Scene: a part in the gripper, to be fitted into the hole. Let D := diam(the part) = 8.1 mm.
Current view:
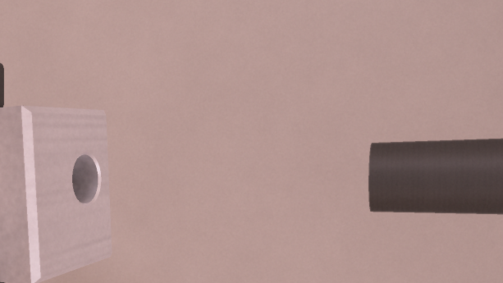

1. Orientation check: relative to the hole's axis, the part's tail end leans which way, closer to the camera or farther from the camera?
Farther
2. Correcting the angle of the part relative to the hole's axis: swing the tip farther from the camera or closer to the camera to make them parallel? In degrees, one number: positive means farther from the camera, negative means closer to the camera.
+3
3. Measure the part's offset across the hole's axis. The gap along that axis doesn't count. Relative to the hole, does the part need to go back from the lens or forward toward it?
Back from the lens, 7.5 mm.
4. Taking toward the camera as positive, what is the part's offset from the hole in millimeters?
7.5 mm
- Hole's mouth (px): (87, 179)
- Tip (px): (371, 177)
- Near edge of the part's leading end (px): (368, 177)
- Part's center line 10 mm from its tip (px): (473, 176)
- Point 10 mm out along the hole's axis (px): (140, 178)
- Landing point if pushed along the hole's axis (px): (61, 180)
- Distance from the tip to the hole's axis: 7.5 mm
